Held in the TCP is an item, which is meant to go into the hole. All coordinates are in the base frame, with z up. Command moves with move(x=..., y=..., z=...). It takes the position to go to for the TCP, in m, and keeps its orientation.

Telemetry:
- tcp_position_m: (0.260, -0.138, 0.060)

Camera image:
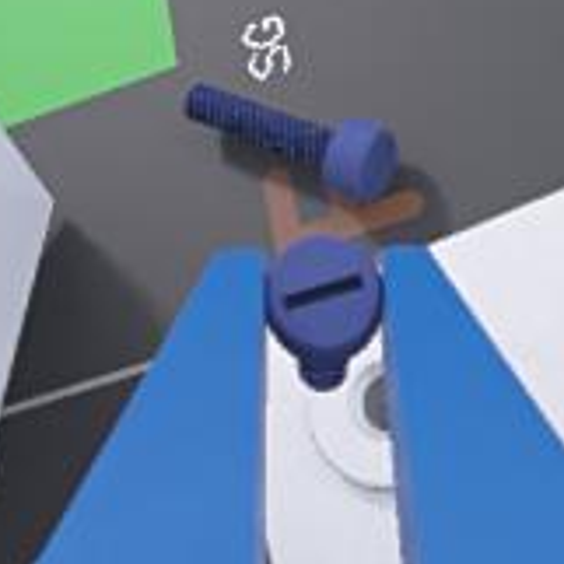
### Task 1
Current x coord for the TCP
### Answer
0.260 m

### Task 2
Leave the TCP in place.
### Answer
move(x=0.260, y=-0.138, z=0.060)
